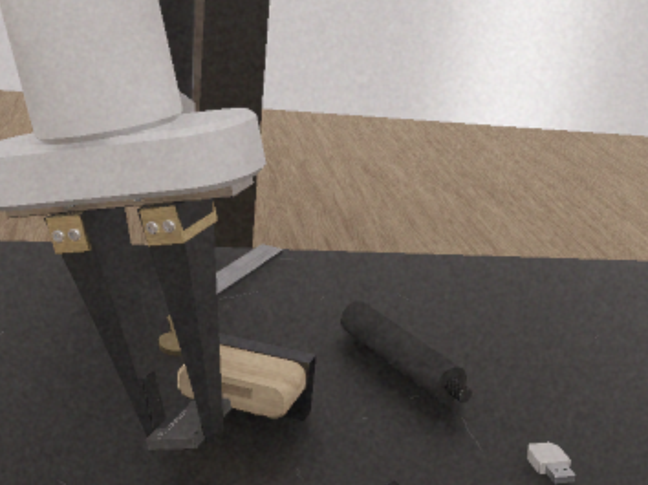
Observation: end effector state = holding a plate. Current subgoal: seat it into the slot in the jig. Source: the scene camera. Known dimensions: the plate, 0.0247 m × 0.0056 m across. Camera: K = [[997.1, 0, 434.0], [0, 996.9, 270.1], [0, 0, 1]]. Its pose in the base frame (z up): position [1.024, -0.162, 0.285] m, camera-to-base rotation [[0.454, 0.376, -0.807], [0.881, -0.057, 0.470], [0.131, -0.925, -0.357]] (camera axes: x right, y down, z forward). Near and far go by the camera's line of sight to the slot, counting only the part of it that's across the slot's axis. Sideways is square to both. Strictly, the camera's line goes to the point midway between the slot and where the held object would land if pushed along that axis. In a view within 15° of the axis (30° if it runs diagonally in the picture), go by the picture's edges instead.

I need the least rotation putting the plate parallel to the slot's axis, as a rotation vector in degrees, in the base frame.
[0, 0, -1]
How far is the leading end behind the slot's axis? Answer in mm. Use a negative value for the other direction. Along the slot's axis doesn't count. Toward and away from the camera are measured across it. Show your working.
Leading end at (208, 403), slot at (229, 389)
Gap along the axis ≈ 17.1 mm
Pushed straight in, it lands at (222, 389)
Its miss has a component of 4.6 px away from the viewer
Scale that way ≈ 1.59 px/mm
Offset = 4.6 / 1.59 = 2.9 mm
=> 2.9
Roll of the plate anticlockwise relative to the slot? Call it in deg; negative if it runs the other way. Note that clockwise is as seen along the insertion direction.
16
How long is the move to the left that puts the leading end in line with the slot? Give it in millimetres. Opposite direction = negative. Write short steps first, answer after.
Leading end at (208, 403), slot at (229, 389)
Gap along the axis ≈ 17.1 mm
Pushed straight in, it lands at (222, 389)
Its miss has a component of 5.0 px to the left
Scale that way ≈ 1.91 px/mm
Offset = 5.0 / 1.91 = 2.6 mm
=> -2.6
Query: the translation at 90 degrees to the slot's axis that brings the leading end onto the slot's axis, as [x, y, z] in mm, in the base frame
[2.4, 2.9, 0.9]
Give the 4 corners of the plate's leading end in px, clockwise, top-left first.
(185, 399), (229, 397), (231, 407), (187, 409)
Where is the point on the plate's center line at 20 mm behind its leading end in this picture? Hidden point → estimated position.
(191, 421)
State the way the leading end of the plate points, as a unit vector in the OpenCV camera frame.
[0.21, -0.32, 0.92]
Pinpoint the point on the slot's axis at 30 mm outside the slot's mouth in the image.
(204, 415)
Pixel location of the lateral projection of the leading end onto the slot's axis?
(215, 403)
